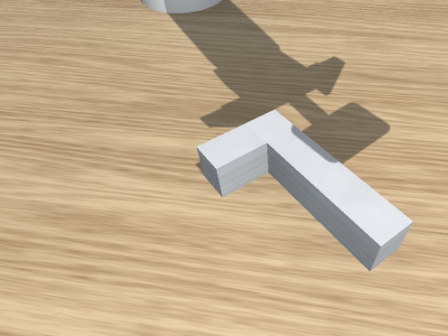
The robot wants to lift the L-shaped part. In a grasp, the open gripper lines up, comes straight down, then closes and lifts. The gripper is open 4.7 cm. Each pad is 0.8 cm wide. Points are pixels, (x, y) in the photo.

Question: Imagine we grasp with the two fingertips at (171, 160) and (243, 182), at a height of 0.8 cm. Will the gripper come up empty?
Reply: Yes.
